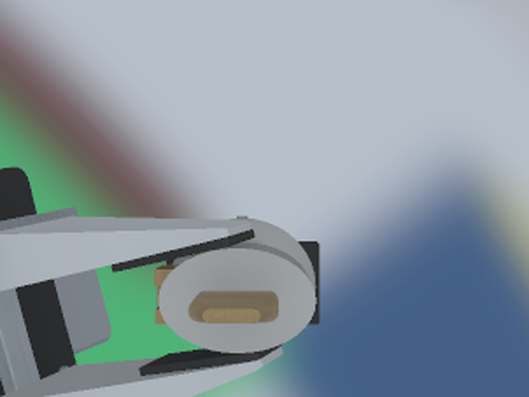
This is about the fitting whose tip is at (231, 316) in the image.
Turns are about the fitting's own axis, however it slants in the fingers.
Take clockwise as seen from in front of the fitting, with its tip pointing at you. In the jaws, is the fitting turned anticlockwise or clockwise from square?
clockwise
